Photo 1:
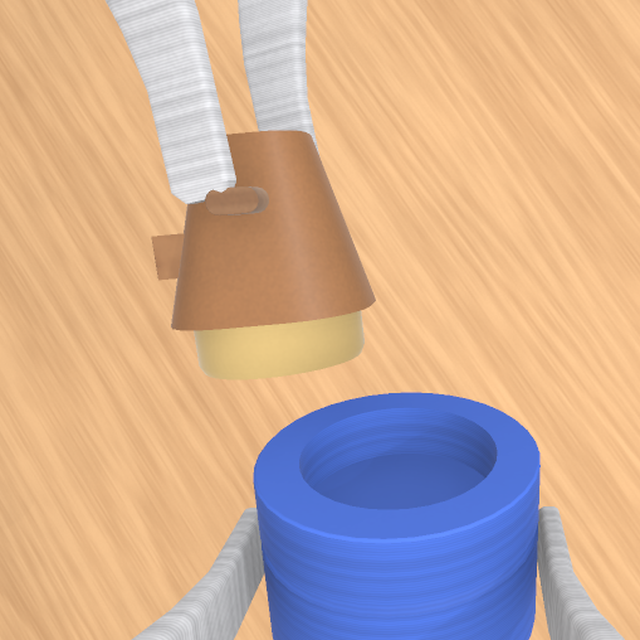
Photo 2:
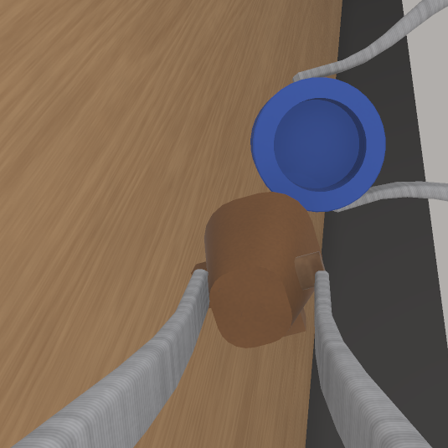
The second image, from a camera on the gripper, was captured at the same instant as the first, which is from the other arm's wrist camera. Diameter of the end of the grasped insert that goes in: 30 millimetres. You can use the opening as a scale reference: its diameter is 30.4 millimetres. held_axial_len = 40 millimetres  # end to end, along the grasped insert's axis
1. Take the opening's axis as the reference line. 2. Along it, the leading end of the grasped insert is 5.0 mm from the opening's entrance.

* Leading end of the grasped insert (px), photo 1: (285,360)
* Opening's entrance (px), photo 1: (399,452)
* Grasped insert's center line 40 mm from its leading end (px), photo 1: (255,140)
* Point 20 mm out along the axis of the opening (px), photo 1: (394,331)
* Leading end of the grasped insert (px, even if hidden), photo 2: (266,241)
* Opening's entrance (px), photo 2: (320,145)
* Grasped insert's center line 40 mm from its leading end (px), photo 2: (251,307)
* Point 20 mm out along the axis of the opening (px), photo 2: (333,147)
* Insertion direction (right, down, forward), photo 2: [-0.15, -0.04, 0.99]
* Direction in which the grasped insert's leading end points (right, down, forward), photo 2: [0.00, -0.17, 0.99]
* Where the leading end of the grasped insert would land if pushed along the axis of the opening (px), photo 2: (265,237)
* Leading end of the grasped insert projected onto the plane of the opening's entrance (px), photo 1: (287,384)
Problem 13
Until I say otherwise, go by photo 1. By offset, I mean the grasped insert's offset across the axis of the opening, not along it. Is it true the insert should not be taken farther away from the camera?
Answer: Yes
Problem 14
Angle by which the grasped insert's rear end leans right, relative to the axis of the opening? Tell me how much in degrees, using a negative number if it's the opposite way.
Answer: -3
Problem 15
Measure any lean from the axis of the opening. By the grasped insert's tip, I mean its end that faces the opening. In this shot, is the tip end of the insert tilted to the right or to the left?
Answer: It's tilted to the right.
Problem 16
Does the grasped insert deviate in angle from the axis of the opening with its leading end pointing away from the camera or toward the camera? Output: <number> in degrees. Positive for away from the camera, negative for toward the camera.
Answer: -11
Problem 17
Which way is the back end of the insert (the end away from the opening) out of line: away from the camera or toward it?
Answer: Away from the camera
